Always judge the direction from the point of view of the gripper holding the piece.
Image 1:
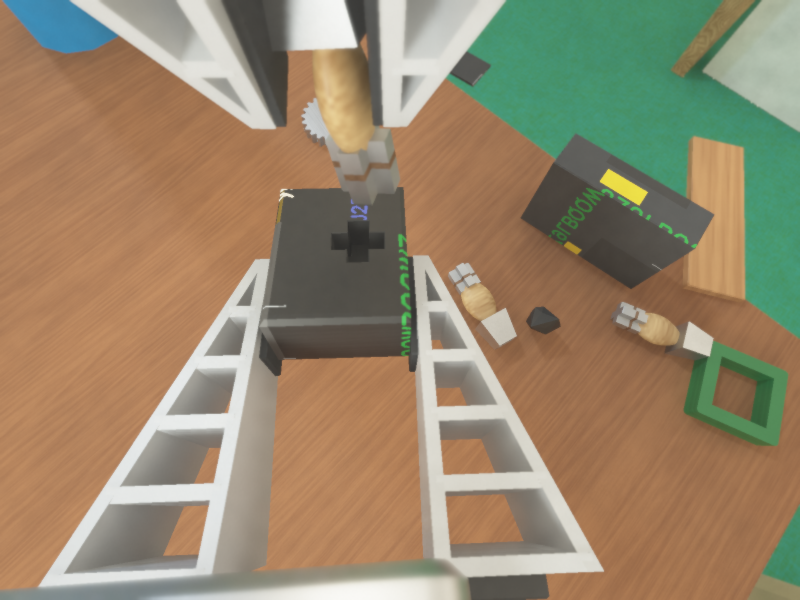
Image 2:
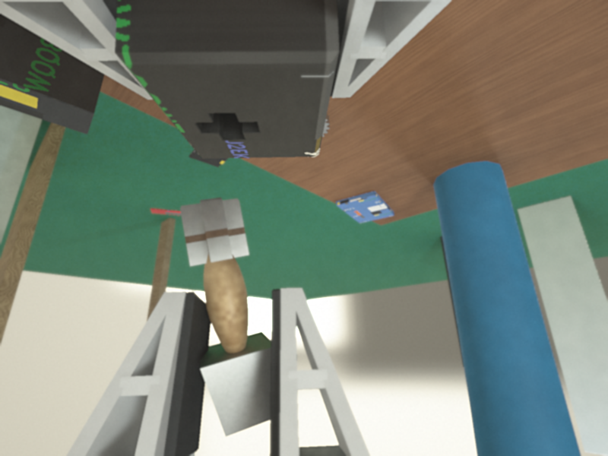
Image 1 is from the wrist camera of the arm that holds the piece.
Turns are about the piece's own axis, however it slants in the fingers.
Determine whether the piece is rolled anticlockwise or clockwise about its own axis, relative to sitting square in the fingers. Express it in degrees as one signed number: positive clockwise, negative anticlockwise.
+17

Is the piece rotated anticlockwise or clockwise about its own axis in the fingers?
clockwise
